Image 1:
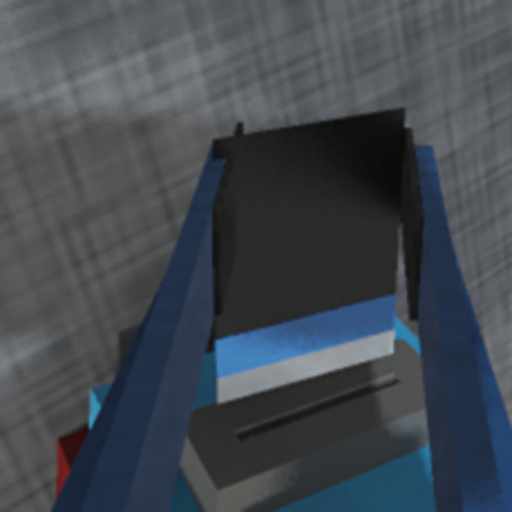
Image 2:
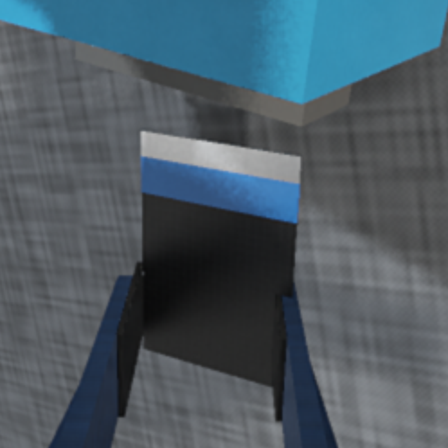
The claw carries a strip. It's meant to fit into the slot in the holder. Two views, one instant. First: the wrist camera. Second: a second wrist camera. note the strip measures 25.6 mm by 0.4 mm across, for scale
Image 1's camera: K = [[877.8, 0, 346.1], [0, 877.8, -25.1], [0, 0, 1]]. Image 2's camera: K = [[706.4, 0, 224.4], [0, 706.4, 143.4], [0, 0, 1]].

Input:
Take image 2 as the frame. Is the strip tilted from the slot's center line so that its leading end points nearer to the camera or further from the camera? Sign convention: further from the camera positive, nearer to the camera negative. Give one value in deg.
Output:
3
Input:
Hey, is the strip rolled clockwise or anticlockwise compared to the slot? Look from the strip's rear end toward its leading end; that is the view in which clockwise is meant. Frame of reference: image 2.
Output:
Clockwise
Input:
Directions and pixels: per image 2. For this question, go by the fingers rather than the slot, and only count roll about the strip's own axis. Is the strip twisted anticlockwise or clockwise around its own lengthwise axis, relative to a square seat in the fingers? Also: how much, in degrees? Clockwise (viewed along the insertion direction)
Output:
Anticlockwise, 24 degrees
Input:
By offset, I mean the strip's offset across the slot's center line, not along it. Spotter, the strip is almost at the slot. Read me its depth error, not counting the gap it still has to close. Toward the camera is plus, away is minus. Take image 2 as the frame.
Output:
+4 mm
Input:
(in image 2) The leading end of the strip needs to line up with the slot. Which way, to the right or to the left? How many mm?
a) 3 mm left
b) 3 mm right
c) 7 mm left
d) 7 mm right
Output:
a
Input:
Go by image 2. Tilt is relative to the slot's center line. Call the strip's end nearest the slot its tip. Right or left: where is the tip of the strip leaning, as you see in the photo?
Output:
left
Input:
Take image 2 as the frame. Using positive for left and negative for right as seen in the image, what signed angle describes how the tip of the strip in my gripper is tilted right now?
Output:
4°
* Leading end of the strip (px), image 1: (308, 376)
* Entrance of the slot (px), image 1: (322, 404)
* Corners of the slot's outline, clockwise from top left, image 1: (236, 431), (394, 374), (400, 380), (241, 439)
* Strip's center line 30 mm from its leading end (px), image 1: (312, 182)
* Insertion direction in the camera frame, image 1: [-0.10, 0.96, 0.24]
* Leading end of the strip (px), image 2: (217, 142)
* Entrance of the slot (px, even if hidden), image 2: (206, 81)
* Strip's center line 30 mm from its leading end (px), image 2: (213, 323)
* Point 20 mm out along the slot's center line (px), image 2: (194, 203)
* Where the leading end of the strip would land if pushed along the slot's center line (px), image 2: (223, 90)
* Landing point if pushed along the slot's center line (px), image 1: (303, 425)
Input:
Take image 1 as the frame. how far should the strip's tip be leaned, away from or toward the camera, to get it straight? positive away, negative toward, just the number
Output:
-3°
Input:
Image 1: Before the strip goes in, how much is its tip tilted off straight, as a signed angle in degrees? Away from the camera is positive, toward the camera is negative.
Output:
+3°
